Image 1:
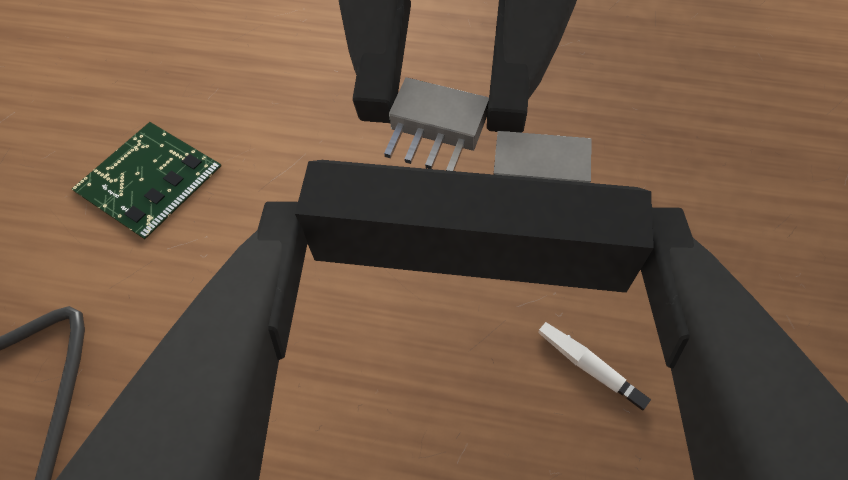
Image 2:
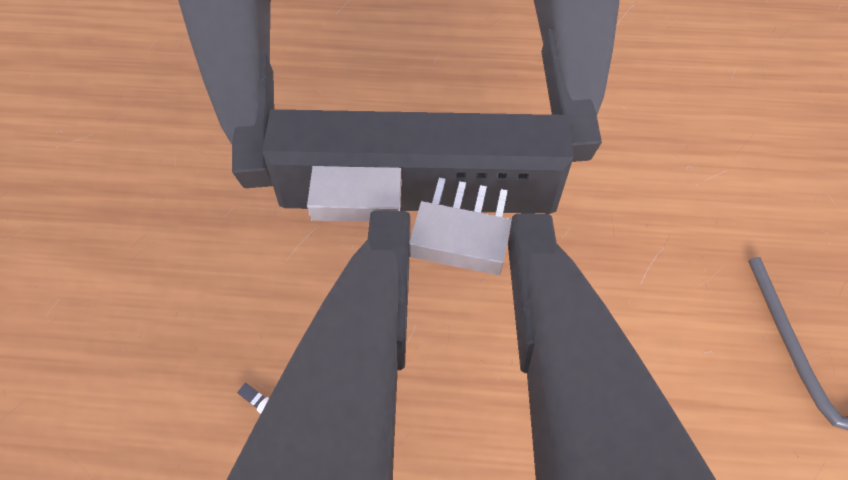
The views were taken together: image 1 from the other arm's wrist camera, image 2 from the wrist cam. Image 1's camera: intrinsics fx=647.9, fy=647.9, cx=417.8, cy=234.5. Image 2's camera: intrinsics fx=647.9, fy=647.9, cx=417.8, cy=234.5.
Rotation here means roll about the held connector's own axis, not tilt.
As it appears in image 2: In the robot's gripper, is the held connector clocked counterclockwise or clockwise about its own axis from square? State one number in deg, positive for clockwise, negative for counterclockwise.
0
